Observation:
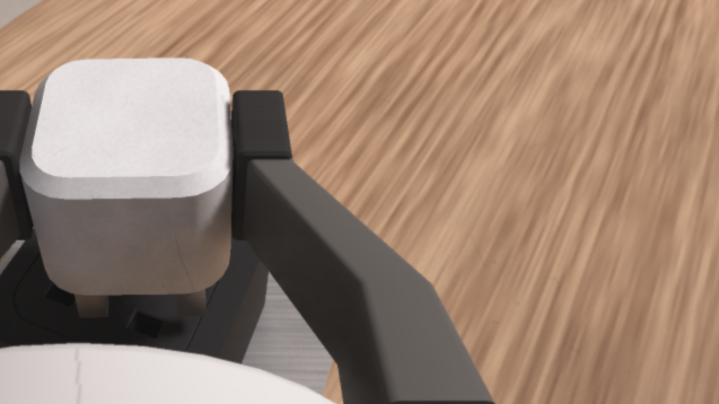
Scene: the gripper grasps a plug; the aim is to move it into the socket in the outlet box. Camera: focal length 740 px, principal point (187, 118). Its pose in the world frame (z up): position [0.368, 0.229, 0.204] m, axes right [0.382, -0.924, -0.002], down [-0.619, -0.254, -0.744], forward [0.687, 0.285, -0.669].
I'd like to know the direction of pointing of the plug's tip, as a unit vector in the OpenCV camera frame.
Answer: [0.02, 0.73, 0.68]
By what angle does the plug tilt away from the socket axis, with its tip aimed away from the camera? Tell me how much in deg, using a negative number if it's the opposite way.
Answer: 1
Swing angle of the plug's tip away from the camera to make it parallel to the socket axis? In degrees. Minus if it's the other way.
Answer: -1
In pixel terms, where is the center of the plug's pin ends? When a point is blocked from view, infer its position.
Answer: (144, 275)
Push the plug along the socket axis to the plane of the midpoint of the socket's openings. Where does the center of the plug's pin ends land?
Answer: (145, 288)
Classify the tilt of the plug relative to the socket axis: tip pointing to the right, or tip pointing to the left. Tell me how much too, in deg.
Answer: right, 1°
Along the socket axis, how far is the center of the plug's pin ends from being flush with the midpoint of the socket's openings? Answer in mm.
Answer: 5 mm
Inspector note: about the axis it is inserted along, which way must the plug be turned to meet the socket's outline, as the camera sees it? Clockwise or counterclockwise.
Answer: clockwise
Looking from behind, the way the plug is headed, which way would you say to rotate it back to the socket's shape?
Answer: Clockwise.
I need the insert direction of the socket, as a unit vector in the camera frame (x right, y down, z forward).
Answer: [0.00, 0.74, 0.67]
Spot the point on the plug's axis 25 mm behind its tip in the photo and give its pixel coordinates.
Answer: (137, 206)
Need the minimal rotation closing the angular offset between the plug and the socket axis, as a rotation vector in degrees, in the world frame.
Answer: [1, 1, 0]
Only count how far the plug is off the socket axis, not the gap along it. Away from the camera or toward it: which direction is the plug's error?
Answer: Toward the camera.
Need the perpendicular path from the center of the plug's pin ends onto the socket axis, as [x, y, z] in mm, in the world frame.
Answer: [0.8, 6.9, 0.0]
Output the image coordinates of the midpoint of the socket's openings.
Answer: (121, 277)
